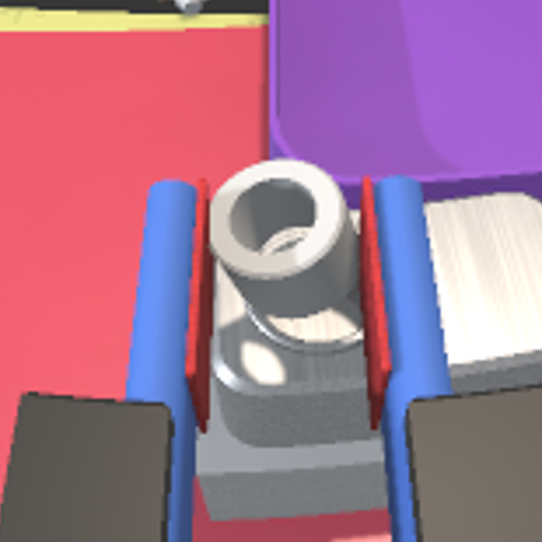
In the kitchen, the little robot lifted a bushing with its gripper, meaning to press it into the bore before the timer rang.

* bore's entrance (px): (319, 287)
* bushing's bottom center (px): (297, 261)
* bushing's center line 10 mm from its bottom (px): (282, 233)
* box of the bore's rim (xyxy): [256, 238, 381, 339]
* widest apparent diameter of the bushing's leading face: 132 px
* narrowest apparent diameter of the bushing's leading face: 109 px
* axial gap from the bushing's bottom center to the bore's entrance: 24.6 mm
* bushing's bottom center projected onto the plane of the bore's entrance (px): (297, 327)
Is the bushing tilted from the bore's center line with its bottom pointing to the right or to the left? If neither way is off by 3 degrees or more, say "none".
right
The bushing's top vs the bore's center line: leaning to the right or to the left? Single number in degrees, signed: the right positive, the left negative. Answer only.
-13
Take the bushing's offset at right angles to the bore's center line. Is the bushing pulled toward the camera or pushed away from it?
pulled
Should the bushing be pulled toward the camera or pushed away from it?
pushed
